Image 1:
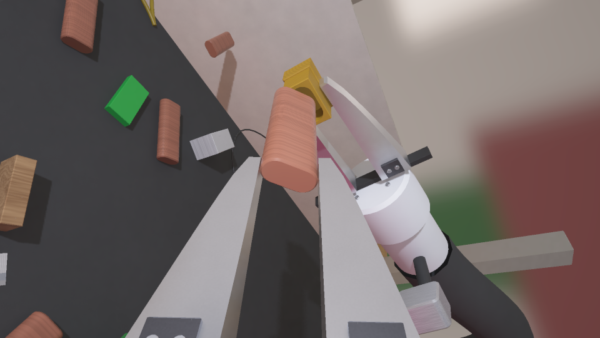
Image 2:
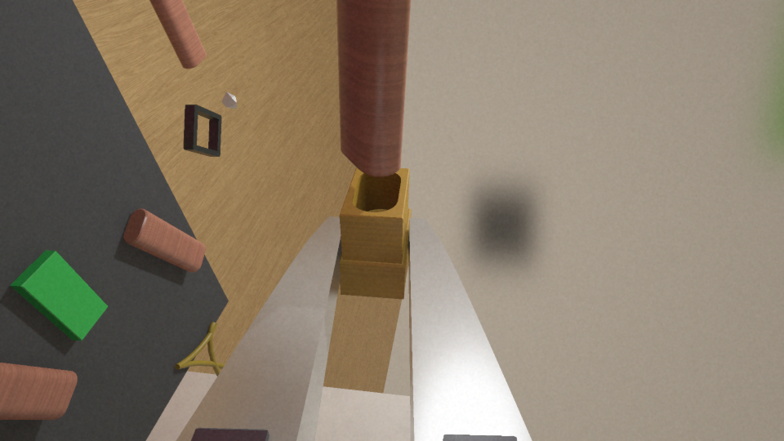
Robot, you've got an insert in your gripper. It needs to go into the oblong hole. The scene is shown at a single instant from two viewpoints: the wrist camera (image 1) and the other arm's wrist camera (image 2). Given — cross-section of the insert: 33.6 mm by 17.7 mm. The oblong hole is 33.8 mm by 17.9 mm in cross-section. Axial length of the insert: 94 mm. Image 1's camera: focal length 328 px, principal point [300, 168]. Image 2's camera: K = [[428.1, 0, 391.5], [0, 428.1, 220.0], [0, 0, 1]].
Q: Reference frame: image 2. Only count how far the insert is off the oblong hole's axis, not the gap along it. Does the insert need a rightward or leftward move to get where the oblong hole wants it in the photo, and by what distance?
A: Rightward, 3 mm

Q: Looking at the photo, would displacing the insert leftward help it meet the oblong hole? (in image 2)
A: No

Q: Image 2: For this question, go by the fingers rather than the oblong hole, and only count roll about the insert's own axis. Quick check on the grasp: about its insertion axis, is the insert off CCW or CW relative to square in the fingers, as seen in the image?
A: CW

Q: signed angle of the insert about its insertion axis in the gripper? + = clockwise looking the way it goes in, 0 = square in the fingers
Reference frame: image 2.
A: +25.0°

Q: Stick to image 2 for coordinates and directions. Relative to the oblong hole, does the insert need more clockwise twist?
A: Yes.

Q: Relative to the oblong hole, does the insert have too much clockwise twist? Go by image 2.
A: No.

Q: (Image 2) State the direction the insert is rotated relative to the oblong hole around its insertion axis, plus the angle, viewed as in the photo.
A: counterclockwise, 34.7°

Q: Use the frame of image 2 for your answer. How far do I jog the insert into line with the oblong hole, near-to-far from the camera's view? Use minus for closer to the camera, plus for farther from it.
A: -12 mm

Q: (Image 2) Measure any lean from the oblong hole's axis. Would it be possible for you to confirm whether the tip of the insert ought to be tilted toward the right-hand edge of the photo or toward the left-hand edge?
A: It ought to be tilted toward the right-hand edge.
